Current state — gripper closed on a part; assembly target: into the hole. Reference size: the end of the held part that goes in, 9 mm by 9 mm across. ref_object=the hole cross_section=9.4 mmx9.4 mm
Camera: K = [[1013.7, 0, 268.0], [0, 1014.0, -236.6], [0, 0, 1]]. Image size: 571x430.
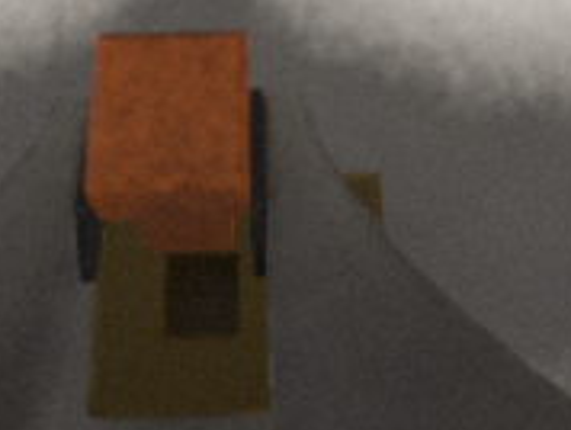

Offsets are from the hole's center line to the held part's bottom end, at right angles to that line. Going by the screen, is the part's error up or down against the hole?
The error is up on the screen.

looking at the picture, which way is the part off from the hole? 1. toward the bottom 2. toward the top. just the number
2
